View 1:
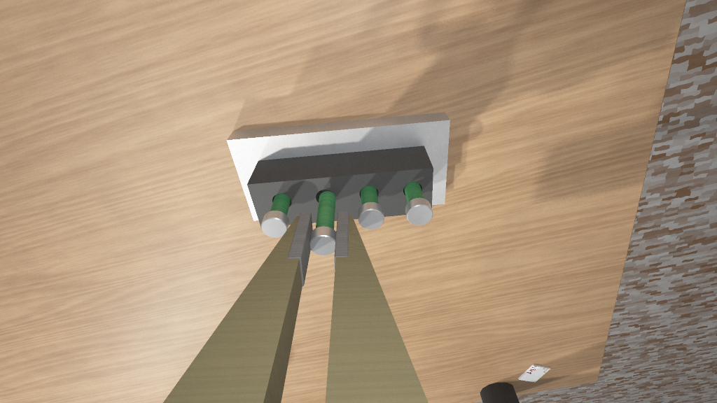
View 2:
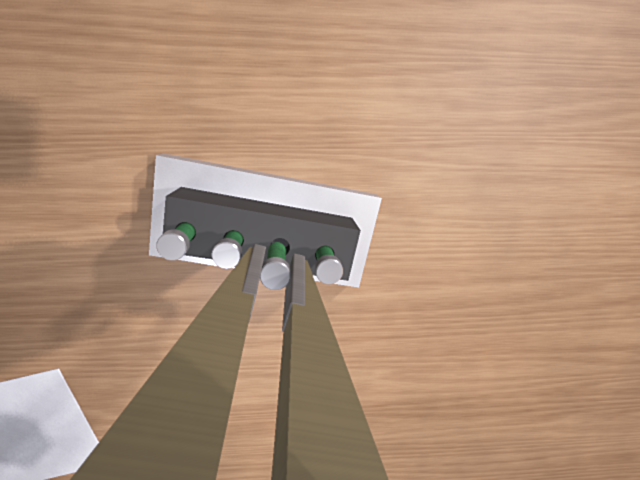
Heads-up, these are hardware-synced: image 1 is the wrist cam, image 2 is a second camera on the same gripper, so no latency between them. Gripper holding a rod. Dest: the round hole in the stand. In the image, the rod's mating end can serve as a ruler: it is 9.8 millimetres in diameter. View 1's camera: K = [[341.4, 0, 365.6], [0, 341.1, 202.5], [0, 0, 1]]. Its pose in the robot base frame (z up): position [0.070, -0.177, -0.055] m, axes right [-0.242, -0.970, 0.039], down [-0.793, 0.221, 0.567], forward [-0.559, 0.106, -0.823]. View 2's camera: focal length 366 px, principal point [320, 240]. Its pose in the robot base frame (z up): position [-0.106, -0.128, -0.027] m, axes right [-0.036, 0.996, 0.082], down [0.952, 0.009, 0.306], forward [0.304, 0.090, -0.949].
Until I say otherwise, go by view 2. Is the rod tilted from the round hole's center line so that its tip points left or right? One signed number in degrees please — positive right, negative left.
0
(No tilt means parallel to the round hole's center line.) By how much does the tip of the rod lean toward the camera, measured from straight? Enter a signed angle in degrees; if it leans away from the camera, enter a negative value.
-2°
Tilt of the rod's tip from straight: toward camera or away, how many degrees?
Away, 2°
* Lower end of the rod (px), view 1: [327, 197]
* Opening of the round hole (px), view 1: [325, 197]
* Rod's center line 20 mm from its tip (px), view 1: [325, 219]
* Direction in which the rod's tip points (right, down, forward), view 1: [-0.04, -0.60, 0.80]
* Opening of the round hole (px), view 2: [279, 247]
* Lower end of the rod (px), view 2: [276, 250]
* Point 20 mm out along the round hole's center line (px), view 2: [279, 259]
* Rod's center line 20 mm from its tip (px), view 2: [276, 261]
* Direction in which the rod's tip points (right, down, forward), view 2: [-0.10, -0.27, 0.96]
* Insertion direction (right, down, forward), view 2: [-0.08, -0.31, 0.95]
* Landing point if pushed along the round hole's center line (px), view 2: [276, 249]
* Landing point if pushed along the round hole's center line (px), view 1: [327, 195]
